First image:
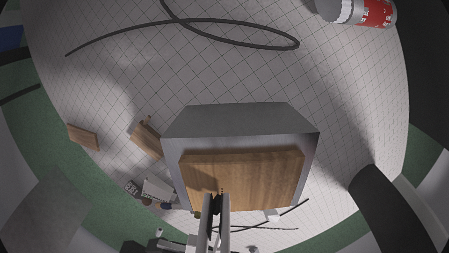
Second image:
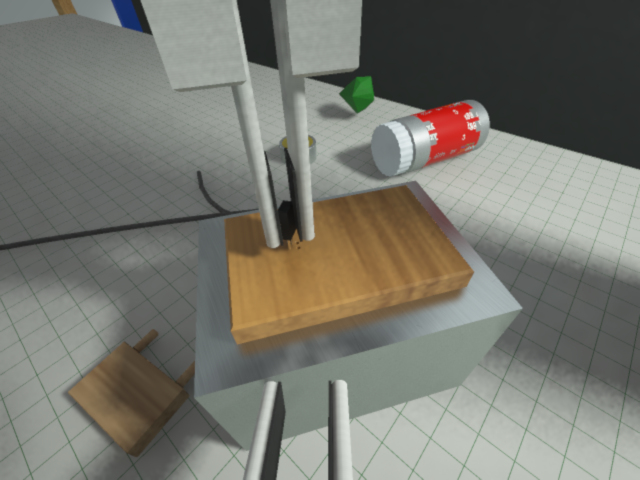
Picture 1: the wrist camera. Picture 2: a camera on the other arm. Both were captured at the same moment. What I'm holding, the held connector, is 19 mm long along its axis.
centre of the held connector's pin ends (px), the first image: [218, 190]
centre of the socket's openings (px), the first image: [221, 190]
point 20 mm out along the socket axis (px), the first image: [220, 214]
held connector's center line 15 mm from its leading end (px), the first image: [216, 207]
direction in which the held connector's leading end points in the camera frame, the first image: [0.02, -0.42, 0.91]
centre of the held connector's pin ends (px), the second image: [290, 246]
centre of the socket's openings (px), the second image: [297, 245]
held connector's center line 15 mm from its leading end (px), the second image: [286, 215]
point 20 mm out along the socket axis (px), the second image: [292, 202]
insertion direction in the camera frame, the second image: [0.03, 0.70, 0.72]
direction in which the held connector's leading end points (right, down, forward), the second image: [0.03, 0.70, 0.72]
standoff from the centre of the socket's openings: 0 mm
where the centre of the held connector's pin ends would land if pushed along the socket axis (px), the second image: [290, 246]
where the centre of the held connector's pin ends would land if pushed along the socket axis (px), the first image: [218, 190]
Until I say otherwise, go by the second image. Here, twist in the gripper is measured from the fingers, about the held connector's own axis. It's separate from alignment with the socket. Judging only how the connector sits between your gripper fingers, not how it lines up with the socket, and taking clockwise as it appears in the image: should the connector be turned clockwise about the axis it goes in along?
No
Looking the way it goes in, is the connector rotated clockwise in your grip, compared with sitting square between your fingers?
Yes
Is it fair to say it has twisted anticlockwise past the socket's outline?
No
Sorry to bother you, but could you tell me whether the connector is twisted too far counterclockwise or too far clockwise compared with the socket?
Clockwise
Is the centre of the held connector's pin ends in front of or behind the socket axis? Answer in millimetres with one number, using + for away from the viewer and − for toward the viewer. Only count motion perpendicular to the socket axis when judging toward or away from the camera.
0
